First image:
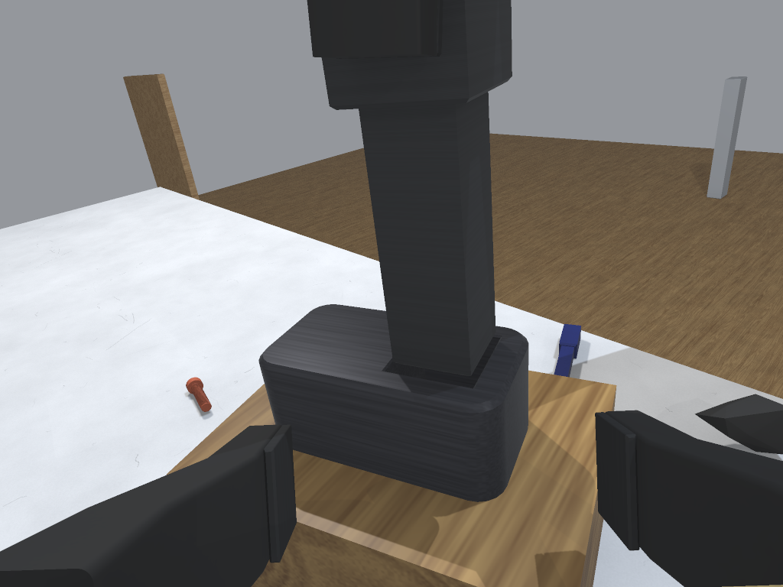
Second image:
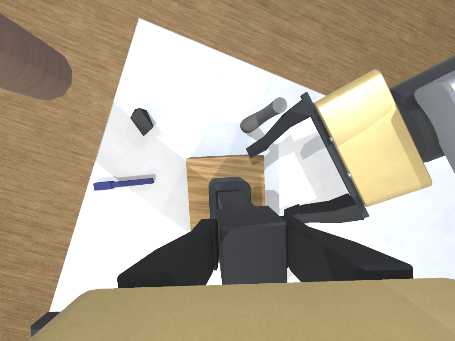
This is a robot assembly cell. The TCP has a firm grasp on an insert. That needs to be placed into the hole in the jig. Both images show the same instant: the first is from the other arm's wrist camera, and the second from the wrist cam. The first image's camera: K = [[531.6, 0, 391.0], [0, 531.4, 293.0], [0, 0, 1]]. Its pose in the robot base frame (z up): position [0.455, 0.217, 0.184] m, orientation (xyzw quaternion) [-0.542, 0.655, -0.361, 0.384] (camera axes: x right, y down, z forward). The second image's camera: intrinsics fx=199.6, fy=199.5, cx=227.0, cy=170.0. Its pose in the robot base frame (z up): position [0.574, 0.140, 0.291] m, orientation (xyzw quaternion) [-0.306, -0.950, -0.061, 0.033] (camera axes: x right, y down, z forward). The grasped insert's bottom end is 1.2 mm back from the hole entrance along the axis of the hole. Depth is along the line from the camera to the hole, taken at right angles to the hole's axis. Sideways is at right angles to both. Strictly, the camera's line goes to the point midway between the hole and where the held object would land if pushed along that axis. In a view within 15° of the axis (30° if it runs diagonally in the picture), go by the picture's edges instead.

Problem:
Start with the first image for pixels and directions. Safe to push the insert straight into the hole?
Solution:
Yes. It's lined up and straight, so push it straight in.
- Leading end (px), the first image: (446,349)
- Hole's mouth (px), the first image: (444,352)
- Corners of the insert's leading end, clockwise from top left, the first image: (426,327), (490,336), (468,376), (398,363)
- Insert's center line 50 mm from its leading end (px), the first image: (432,183)
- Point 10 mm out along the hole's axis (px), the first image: (441,323)
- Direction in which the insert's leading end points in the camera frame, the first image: [0.11, 0.89, 0.45]
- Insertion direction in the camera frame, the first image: [0.11, 0.89, 0.44]
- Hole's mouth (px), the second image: (229,203)
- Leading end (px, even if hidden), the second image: (230,203)
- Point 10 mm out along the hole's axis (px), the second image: (231,206)
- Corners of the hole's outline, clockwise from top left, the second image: (216,191), (242,189), (243,215), (217,217)
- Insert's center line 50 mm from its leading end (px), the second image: (238,220)
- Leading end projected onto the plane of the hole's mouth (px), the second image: (229,202)
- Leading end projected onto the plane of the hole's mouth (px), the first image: (446,353)
